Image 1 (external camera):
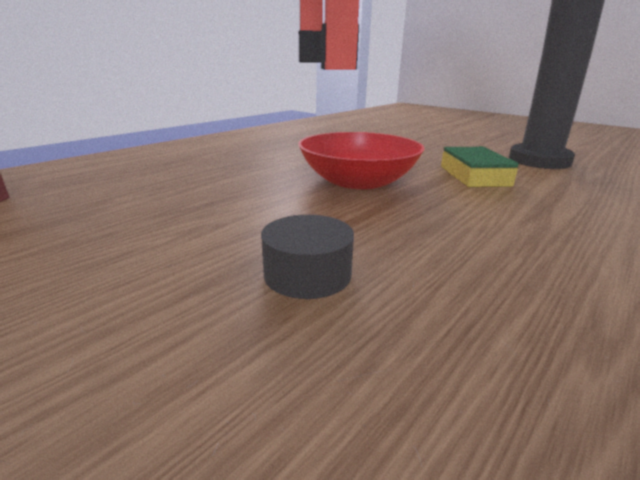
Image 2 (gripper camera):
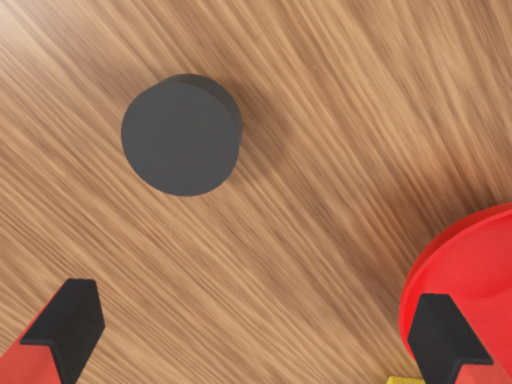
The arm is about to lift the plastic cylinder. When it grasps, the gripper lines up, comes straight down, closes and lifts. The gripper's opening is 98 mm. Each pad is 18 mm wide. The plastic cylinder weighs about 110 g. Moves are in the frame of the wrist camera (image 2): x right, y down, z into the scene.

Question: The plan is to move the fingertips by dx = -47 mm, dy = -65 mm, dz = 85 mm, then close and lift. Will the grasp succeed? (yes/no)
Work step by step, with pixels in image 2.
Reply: Open fingertips: (82, 138) and (258, 145)
Their height above the table: 41 mm
Way in: clear.
Between the pads: nothing. They close 6 mm short of it.
Answer: no

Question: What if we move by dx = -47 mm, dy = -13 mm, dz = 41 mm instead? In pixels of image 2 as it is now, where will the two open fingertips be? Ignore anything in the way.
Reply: (33, 243) and (261, 253)

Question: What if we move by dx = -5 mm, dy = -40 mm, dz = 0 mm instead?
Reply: (86, 178) and (397, 189)

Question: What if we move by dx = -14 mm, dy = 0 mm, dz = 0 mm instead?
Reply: (59, 304) and (368, 317)

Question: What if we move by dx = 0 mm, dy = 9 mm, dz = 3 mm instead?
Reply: (105, 330) and (408, 343)
